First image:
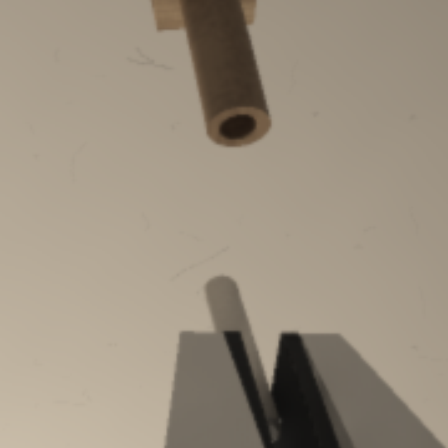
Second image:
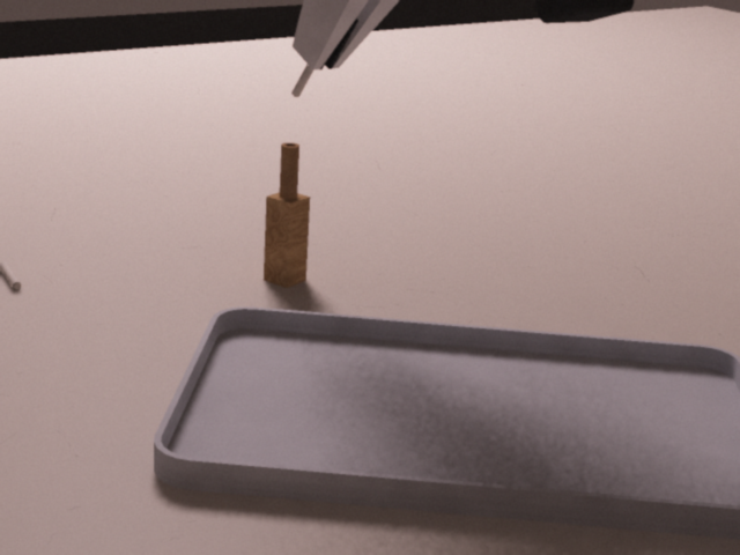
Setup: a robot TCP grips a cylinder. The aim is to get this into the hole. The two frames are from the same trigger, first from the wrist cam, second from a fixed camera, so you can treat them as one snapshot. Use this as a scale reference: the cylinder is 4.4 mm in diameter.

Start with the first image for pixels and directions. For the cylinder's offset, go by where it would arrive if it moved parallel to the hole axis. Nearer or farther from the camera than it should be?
farther
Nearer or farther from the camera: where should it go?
nearer
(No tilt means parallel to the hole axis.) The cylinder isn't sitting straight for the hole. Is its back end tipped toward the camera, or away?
Toward
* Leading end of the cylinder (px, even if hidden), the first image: (220, 287)
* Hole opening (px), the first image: (239, 127)
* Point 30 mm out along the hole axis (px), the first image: (278, 321)
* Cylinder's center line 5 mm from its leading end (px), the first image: (226, 308)
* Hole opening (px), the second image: (290, 144)
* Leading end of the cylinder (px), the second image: (295, 95)
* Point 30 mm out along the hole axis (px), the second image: (293, 83)
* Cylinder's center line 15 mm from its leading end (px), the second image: (308, 70)
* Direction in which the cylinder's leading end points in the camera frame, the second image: [-0.45, 0.69, 0.56]
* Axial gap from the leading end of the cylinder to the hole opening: 23 mm
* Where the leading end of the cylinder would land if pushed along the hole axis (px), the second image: (293, 141)
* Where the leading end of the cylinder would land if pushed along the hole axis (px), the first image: (194, 145)
